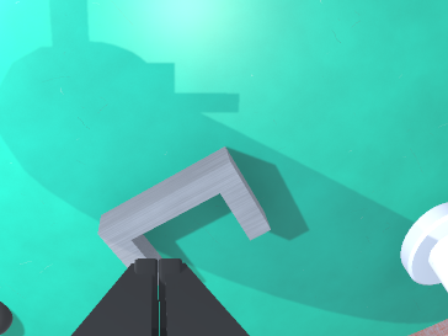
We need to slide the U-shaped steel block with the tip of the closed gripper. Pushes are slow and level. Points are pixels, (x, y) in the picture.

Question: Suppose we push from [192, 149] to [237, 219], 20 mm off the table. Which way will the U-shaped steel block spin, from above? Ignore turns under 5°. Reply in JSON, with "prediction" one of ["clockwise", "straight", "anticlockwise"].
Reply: {"prediction": "clockwise"}
